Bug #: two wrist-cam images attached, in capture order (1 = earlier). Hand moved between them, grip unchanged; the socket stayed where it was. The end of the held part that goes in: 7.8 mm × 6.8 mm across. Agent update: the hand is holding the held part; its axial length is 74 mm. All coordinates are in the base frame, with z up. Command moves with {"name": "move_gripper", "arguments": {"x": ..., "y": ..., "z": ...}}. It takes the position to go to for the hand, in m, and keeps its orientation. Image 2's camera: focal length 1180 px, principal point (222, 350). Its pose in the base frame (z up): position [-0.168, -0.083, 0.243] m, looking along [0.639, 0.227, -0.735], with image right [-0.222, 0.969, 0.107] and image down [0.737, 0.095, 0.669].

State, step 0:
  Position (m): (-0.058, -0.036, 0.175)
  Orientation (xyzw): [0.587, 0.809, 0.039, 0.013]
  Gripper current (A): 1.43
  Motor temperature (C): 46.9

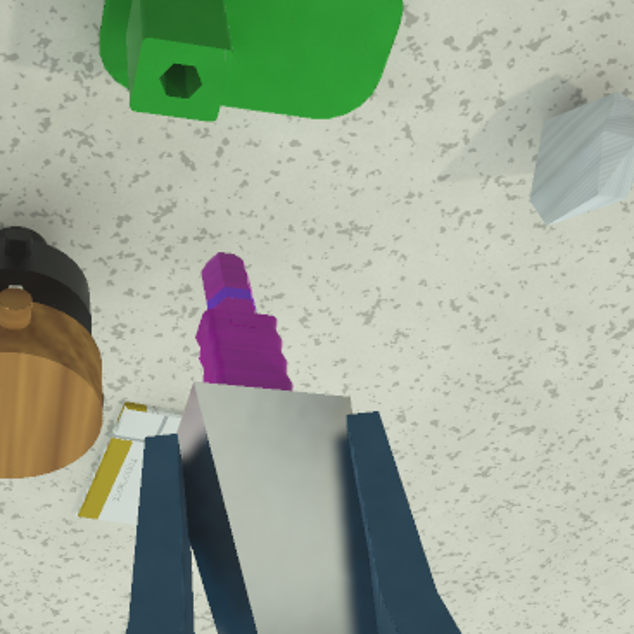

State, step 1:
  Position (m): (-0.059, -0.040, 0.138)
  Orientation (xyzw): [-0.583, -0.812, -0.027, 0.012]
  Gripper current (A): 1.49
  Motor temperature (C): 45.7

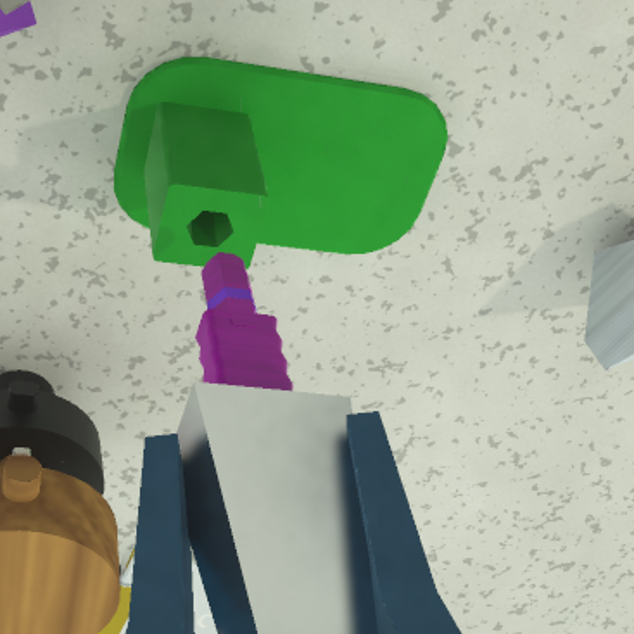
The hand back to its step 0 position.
{"name": "move_gripper", "arguments": {"x": -0.058, "y": -0.036, "z": 0.175}}
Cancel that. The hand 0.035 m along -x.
{"name": "move_gripper", "arguments": {"x": -0.094, "y": -0.040, "z": 0.138}}
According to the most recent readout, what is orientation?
[-0.583, -0.812, -0.027, 0.012]
